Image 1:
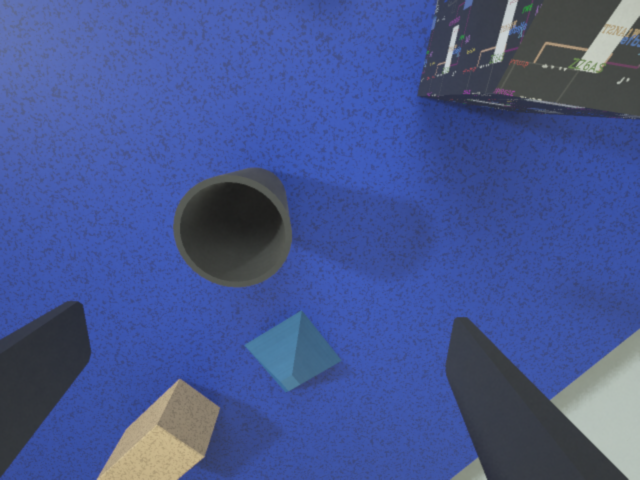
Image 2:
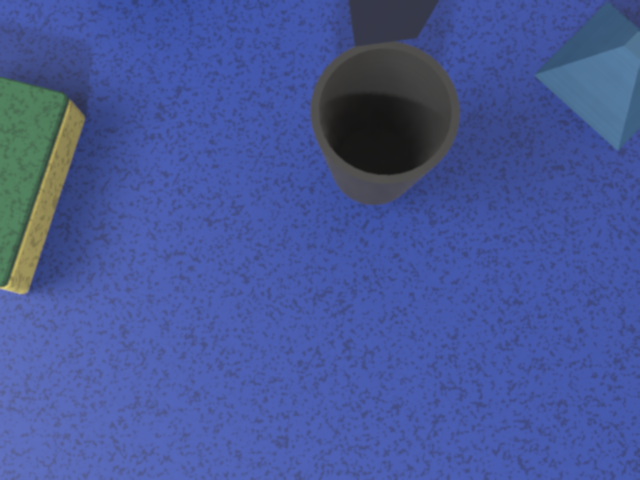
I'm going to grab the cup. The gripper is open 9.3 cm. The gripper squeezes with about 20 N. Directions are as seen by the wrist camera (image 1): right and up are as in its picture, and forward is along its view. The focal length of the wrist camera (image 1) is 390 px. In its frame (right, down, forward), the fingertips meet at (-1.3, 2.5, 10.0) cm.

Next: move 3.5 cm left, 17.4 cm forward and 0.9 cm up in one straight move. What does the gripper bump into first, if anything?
Nothing

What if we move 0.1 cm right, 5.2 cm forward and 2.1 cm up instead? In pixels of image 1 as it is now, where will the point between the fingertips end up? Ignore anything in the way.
(288, 250)

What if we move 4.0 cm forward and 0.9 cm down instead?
(284, 332)

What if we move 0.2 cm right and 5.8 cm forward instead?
(292, 301)

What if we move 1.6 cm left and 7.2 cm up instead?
(206, 57)

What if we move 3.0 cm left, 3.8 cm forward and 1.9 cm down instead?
(199, 362)

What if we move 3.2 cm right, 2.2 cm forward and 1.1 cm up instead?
(379, 284)

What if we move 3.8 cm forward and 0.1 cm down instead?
(283, 313)
